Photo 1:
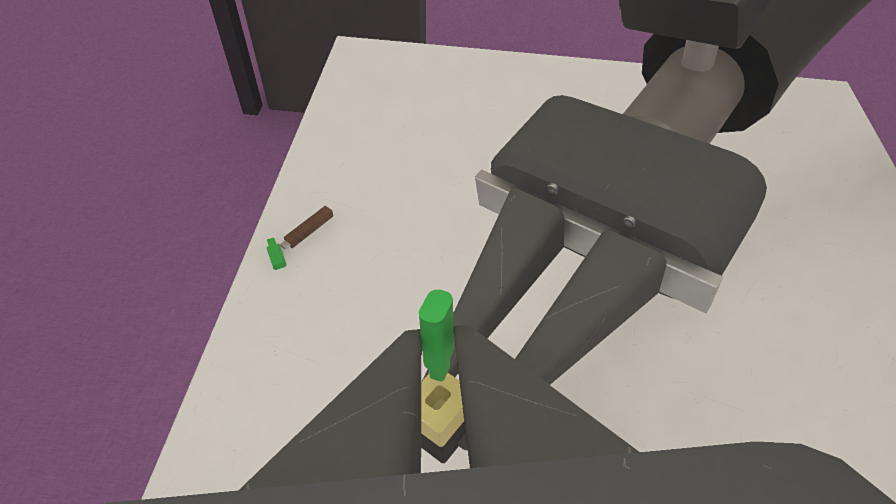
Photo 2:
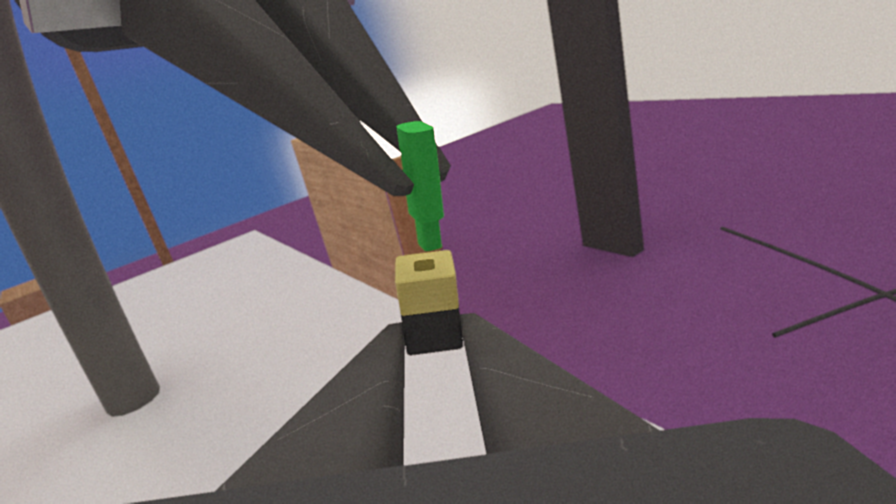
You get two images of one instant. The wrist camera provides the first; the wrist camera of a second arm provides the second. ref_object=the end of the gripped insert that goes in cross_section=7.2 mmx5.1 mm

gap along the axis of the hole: 7.5 mm
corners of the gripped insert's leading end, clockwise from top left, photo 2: x=416, y=243, x=433, y=239, x=443, y=248, x=425, y=252
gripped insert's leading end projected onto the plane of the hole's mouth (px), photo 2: x=433, y=270
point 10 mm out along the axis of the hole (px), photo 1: x=436, y=381
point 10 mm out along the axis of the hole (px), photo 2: x=419, y=232
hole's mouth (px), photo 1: x=438, y=397
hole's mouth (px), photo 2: x=424, y=265

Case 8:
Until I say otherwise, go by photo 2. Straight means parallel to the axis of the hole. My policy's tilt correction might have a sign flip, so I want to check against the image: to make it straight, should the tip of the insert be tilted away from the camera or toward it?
The tip should be tilted toward the camera.

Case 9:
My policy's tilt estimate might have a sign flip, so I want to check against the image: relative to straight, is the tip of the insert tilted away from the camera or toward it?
The tip is tilted away from the camera.

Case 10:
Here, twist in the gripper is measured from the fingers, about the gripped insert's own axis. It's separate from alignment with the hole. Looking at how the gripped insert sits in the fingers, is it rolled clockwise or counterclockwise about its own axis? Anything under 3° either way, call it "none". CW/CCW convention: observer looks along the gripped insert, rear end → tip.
clockwise
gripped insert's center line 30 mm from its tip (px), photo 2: x=416, y=137
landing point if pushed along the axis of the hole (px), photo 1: x=441, y=383
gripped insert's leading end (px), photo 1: x=439, y=371

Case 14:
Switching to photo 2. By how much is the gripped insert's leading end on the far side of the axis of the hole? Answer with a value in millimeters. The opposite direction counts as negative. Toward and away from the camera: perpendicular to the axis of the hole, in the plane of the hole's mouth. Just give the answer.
-4.6

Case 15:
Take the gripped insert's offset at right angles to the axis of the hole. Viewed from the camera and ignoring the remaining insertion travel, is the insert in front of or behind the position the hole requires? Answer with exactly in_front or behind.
in_front
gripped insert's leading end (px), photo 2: x=429, y=245

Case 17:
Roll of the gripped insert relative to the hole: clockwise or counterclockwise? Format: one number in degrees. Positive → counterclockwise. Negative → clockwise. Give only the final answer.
+18

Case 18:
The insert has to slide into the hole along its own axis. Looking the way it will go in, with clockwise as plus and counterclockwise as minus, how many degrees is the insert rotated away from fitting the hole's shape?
-18°

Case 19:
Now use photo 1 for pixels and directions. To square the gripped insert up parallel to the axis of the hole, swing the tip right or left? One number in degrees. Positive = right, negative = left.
+2

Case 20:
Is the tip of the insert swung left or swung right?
It's swung left.

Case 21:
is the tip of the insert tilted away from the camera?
no

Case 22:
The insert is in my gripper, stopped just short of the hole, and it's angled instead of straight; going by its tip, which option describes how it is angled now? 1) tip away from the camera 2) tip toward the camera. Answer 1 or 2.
2
